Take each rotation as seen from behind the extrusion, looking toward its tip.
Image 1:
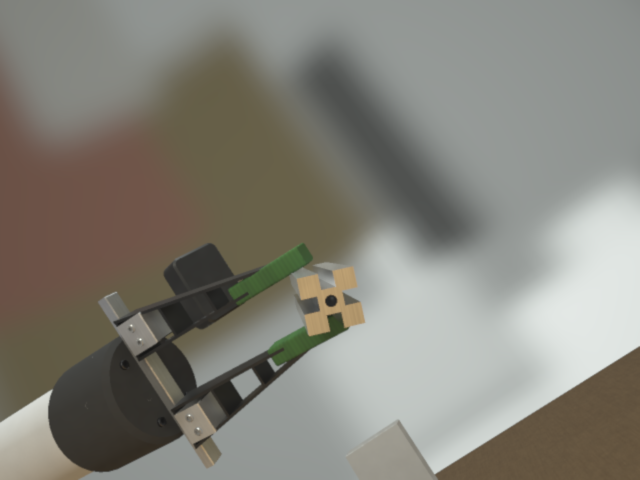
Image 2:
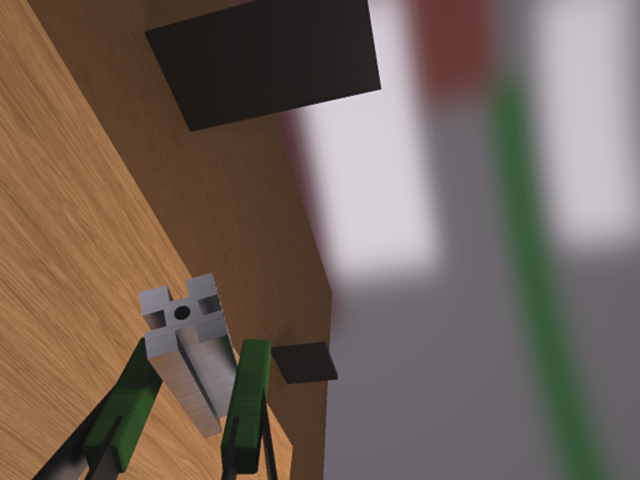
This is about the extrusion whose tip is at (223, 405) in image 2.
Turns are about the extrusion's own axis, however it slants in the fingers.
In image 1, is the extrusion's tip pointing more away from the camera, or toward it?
toward
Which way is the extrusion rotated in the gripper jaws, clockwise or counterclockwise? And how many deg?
counterclockwise, 20.2°
